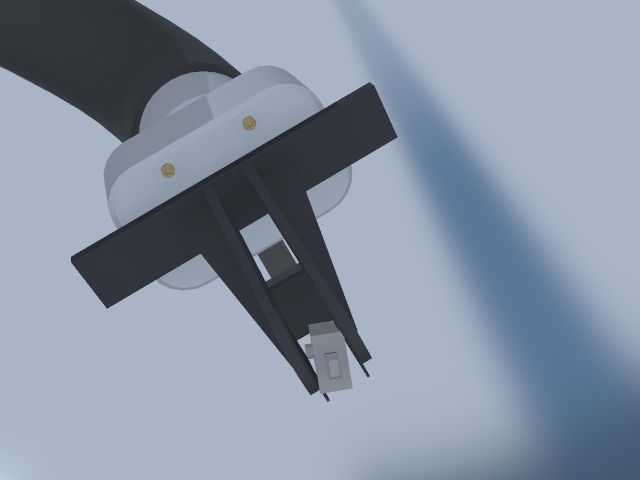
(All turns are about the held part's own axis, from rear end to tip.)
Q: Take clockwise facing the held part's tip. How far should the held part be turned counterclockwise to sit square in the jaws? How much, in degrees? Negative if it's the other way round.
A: 21

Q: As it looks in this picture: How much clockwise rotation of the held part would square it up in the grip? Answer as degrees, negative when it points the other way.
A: -21
